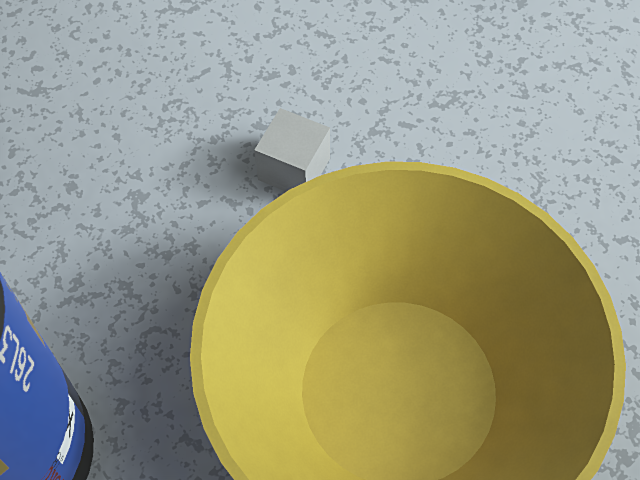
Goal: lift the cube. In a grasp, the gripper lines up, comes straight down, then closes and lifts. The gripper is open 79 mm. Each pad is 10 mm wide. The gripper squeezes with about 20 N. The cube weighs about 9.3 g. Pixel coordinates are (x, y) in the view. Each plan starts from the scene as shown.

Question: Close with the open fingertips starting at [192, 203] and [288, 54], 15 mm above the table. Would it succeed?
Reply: No

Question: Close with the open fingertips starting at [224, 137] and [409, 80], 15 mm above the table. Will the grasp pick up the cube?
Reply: No.

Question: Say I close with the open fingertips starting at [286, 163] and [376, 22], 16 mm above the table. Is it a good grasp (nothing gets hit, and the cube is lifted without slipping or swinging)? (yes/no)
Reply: no

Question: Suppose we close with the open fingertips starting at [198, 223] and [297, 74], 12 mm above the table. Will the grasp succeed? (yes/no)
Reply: no

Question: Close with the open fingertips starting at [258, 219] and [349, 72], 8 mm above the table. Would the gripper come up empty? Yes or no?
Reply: No

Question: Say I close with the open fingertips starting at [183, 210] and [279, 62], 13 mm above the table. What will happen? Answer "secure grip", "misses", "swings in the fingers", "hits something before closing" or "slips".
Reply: misses
